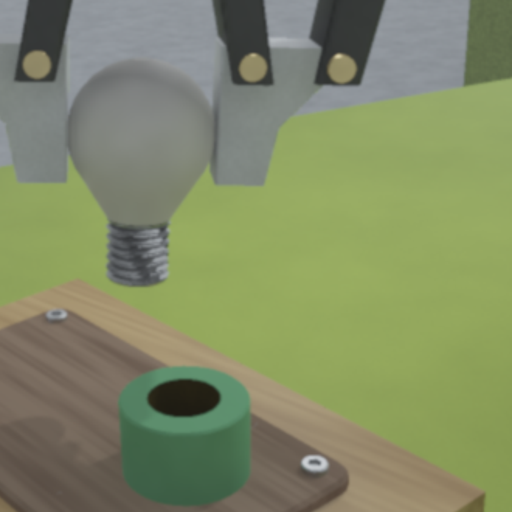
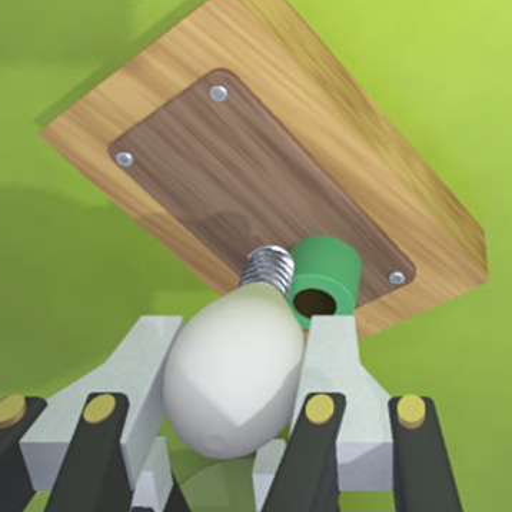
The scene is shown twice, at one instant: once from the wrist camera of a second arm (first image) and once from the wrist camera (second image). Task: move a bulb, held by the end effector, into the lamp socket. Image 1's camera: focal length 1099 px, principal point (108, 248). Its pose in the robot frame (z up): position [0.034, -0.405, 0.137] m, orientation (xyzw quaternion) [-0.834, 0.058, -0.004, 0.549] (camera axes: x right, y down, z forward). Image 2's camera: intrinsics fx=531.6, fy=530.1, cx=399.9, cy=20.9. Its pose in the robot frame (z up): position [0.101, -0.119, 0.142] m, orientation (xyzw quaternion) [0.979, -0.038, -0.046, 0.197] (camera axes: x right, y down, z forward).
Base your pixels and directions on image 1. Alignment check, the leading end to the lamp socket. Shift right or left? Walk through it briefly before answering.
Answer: Leading end at (136, 277), lamp socket at (183, 397)
Gap along the axis ≈ 10.6 mm
Pushed straight in, it lands at (139, 327)
Its miss has a component of 41.3 px left
Scale that way ≈ 5.55 px/mm
Offset = 41.3 / 5.55 = 7.4 mm
=> right

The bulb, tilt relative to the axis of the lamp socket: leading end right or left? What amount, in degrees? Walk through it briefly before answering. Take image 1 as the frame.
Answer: Leading end at (136, 277)
30 mm back along its center line: (141, 119)
If it were straight, that would be at (128, 123)
The difference has a component of 12.1 px right
At about 5.63 px/mm, that's 12.1 / 5.63 = 2.1 mm
Its tail end leans asin(2.1 / 30) = 4° that way, so its leading end points left
=> left, 4 degrees

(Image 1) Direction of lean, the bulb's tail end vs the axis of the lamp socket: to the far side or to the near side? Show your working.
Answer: Leading end at (136, 277)
30 mm back along its center line: (141, 119)
If it were straight, that would be at (128, 123)
The difference has a component of 4.3 px to the far side
At about 1.65 px/mm, that's 4.3 / 1.65 = 2.6 mm
Its tail end leans asin(2.6 / 30) = 5° that way, so its leading end points to the near side
=> far side

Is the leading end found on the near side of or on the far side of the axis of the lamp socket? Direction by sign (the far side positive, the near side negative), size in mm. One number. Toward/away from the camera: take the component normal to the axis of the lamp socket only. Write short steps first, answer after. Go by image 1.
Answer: Image 1: leading end at (136, 277), lamp socket at (183, 397)
Image 2: leading end at (271, 263), lamp socket at (314, 304)
Let g be the gap along the axis, d the offset away from image 1's camera, and s the offset to the right in image 1
s ≈ -7.4 mm
In image 1 it looks 22.6 mm out along the axis: 0.85 g + 0.52 d + 0.01 s = 22.6
In image 2 it looks -6.3 mm out along the axis: 0.79 g - 0.6 d - 0.12 s = -6.3
Solving: g = 10.7 mm, d = 26.1 mm
=> 26.1
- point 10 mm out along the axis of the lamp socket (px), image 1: (182, 345)
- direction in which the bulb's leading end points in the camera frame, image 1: [-0.02, 0.95, 0.32]
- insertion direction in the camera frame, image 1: [0.06, 0.92, 0.40]
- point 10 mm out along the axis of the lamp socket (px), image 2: (306, 338)
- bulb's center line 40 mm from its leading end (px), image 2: (217, 437)
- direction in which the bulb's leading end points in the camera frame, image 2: [0.00, -0.31, 0.95]
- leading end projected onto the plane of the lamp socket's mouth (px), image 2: (283, 230)
